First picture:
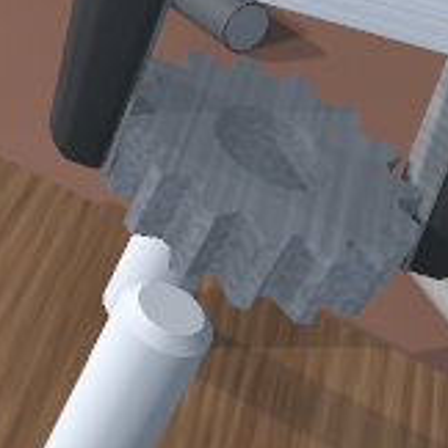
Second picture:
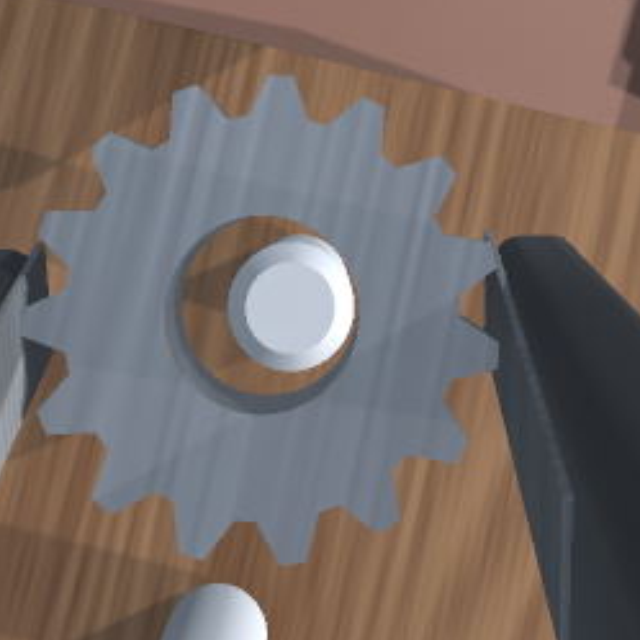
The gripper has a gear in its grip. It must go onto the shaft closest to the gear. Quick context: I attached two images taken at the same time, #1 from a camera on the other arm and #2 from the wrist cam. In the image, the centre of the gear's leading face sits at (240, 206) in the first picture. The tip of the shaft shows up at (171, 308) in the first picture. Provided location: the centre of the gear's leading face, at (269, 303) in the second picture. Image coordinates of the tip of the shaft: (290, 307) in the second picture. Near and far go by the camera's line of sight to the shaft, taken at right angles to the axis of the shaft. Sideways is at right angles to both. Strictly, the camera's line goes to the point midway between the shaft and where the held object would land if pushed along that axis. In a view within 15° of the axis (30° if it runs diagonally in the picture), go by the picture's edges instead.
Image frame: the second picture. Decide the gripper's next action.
Move the gear 1.1 mm to the right and 1.8 mm toward the bottom of the picture. Then push it straight on.

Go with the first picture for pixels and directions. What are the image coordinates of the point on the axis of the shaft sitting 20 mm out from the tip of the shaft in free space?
(231, 193)

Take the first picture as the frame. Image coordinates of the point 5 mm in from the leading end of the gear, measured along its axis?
(258, 176)

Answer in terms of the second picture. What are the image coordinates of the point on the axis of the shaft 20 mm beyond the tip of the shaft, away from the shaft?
(283, 327)

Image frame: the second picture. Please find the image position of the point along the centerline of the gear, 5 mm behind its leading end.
(265, 308)

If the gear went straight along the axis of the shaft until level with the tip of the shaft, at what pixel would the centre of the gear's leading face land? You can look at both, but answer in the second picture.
(279, 288)

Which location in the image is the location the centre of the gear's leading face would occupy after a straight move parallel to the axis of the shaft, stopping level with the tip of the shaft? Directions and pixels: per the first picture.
(179, 321)
